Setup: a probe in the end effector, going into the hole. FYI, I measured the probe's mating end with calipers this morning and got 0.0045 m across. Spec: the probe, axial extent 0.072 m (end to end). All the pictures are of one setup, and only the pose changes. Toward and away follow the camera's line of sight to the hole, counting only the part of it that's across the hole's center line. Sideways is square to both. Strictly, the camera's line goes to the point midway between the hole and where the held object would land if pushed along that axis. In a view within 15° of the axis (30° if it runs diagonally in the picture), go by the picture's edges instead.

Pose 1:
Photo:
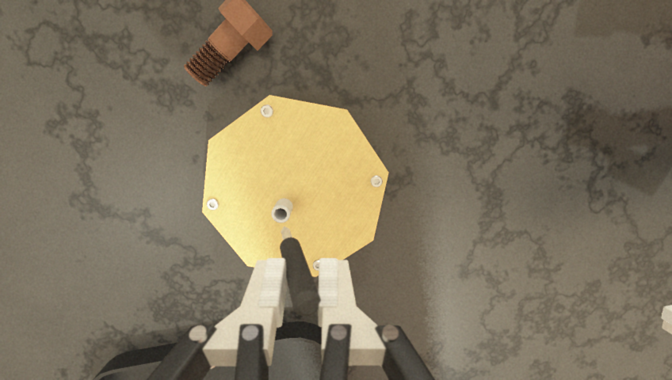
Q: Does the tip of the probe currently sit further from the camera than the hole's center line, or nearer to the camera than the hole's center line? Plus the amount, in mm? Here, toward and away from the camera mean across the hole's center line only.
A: Further, 1.7 mm
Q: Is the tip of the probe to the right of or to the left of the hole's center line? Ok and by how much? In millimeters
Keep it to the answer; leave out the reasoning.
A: Right, 4.3 mm
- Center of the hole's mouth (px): (280,214)
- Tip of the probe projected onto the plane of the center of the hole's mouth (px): (286,220)

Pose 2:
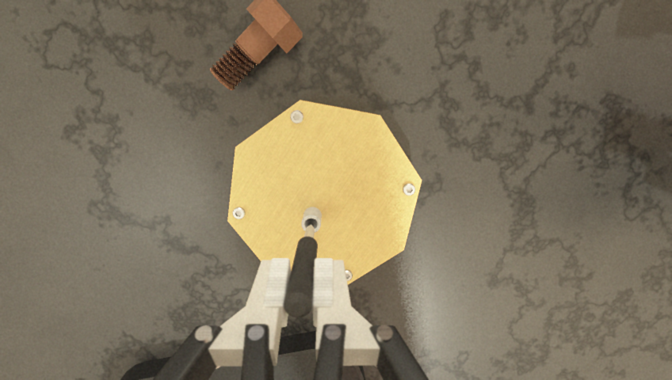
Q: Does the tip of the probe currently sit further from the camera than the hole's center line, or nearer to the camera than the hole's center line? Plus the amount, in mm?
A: 0.0 mm
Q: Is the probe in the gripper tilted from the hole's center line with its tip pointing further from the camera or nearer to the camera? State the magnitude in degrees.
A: 0 deg
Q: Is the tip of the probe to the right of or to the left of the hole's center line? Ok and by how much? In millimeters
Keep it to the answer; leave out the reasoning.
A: 0.0 mm
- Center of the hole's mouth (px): (311,224)
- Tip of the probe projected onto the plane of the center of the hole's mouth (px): (311,224)
